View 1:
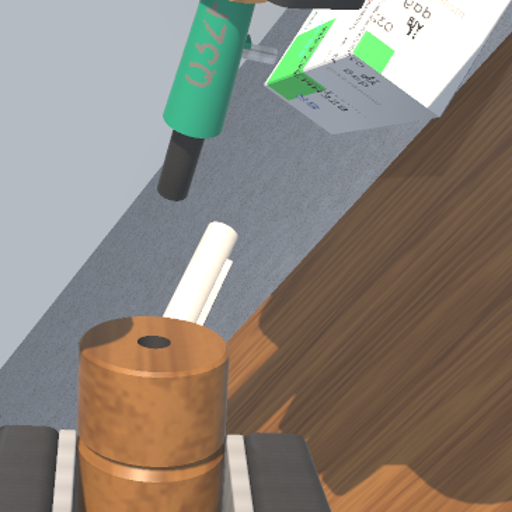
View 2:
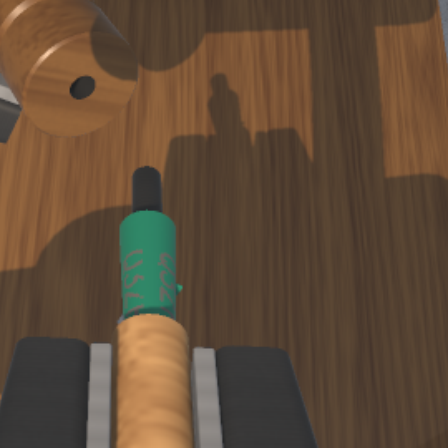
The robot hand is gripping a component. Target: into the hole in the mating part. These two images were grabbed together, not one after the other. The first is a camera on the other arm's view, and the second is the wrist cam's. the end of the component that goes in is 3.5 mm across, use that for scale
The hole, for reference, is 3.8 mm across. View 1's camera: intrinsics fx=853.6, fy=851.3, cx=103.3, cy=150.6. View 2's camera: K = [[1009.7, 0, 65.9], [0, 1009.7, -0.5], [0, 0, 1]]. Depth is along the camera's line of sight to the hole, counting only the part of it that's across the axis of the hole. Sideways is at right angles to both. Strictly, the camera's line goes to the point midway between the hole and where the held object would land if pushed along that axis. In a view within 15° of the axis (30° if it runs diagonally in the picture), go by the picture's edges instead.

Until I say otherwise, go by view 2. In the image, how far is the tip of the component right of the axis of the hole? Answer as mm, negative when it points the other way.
0
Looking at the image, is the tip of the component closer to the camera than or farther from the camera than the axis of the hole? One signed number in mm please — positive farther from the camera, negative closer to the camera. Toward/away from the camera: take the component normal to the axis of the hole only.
+3
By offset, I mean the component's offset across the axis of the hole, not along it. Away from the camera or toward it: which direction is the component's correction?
Toward the camera.
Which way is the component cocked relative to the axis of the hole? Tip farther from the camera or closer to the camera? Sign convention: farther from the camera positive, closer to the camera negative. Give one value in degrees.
+12
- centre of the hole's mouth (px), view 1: [154, 342]
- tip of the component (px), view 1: [171, 192]
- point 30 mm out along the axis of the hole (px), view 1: [163, 74]
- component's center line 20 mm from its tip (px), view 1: [219, 30]
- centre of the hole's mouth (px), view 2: [82, 87]
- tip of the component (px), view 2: [146, 176]
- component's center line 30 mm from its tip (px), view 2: [150, 384]
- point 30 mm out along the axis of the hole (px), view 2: [187, 238]
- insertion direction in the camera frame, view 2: [-0.37, -0.48, 0.79]
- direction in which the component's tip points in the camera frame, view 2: [0.05, -0.52, 0.85]
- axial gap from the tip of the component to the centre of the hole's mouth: 17 mm
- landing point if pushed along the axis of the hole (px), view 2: [92, 99]
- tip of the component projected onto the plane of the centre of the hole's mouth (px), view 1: [166, 334]
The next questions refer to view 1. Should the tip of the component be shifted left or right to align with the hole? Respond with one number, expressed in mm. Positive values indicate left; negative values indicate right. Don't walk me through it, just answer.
+1
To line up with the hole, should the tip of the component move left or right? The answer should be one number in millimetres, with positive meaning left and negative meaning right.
+1
